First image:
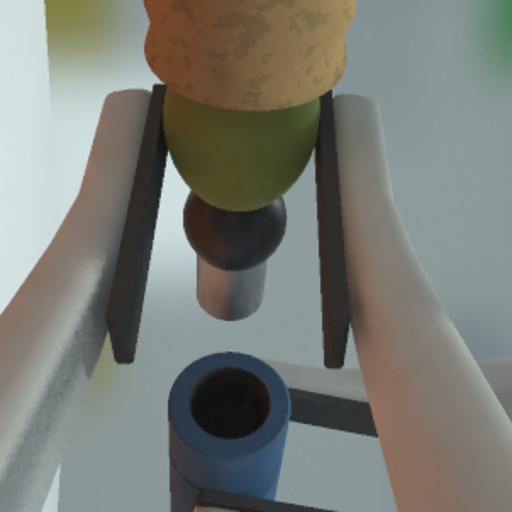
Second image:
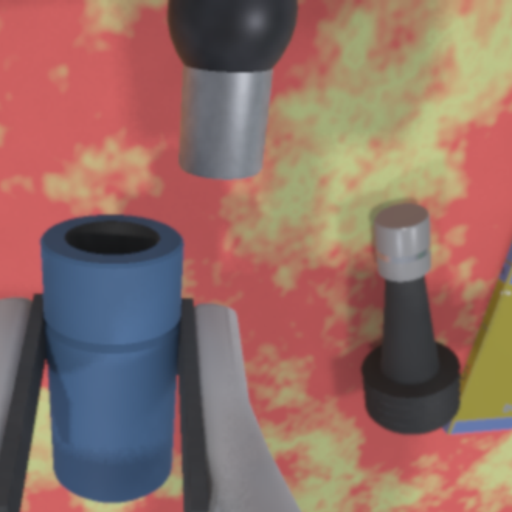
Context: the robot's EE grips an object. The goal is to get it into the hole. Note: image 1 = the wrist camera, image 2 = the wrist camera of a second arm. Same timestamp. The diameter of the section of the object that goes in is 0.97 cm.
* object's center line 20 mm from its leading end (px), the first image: x=236, y=196
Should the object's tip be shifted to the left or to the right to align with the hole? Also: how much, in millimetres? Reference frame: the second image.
left, 12 mm
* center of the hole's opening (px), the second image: x=112, y=236
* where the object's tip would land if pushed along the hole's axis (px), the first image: x=227, y=328
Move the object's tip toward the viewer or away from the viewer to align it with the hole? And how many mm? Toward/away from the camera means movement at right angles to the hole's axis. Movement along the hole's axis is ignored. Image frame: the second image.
toward, 2 mm
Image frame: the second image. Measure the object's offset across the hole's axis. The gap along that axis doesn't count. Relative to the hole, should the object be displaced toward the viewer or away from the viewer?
Toward the viewer
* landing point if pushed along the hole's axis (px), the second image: x=214, y=235
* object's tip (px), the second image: x=219, y=168
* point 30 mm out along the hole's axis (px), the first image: x=241, y=260
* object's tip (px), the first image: x=229, y=295
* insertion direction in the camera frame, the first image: [-0.07, 0.72, 0.69]
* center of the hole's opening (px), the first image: x=229, y=401
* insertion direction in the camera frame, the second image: [-0.03, 0.85, 0.52]
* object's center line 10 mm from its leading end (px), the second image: x=227, y=75
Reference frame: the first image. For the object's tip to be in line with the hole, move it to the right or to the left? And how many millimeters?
right, 1 mm
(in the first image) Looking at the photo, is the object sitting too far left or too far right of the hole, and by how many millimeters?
Too far left, 1 mm
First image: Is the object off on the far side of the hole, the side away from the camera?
Yes
